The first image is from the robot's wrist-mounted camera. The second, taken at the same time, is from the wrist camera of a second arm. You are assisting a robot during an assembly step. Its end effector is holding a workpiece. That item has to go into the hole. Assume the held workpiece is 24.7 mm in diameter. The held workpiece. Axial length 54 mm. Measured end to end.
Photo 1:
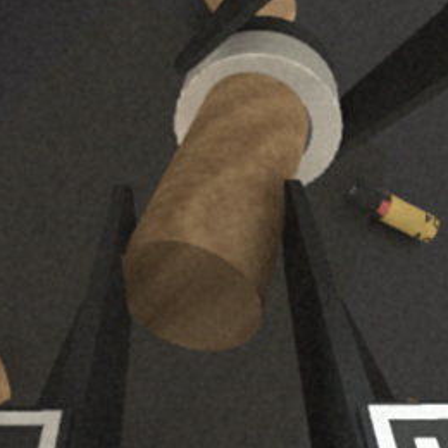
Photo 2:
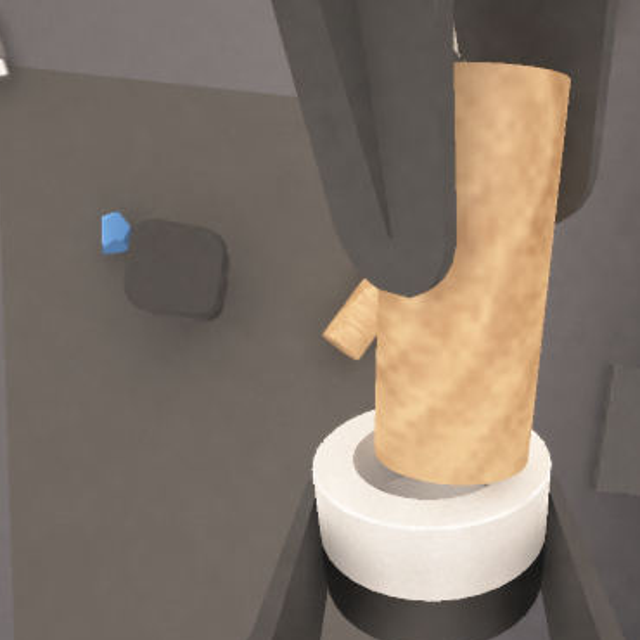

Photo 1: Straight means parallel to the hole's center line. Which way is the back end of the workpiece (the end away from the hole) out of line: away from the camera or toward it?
Away from the camera
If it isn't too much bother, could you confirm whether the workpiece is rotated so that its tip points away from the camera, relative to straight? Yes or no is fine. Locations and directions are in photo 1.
No
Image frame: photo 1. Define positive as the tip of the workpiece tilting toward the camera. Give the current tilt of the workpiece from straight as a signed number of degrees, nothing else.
3.4
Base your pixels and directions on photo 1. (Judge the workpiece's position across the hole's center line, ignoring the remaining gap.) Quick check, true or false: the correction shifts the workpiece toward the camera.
False
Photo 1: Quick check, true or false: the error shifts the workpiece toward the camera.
True
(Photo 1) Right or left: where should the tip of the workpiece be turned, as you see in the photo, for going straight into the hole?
left
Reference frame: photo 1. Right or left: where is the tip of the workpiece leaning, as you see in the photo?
right
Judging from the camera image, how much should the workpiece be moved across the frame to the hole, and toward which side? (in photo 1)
1 mm toward the right
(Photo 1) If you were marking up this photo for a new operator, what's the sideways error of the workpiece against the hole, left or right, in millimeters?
Left, 1 mm
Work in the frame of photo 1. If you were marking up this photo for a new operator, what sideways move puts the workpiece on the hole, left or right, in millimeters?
Right, 1 mm
